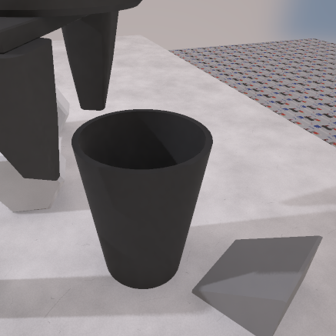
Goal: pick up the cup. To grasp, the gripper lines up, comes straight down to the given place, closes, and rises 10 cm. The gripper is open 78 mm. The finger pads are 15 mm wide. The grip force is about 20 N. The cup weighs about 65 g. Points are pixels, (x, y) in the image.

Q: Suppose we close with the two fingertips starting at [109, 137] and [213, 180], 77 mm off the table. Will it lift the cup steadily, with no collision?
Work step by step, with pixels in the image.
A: Way in: clear.
The fingers overlap it by 19 mm from their tips.
Width at the pads: 73 mm
Once gripped, the pads press on it about 5° from head-on.
Weight: about 65 g
Center of mass: [142, 207], 13 mm horizontally from the middle of where it's gripped
The pads can hold that.
Answer: Yes.
